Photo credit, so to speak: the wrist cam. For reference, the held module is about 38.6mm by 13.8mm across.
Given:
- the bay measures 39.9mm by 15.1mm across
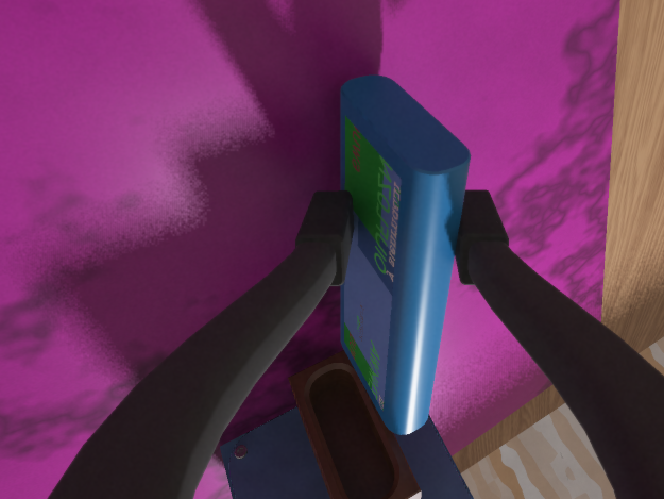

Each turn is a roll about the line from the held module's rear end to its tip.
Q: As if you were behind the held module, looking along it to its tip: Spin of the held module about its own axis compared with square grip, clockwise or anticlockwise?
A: anticlockwise
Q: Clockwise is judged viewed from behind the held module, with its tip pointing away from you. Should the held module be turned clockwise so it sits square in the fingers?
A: yes
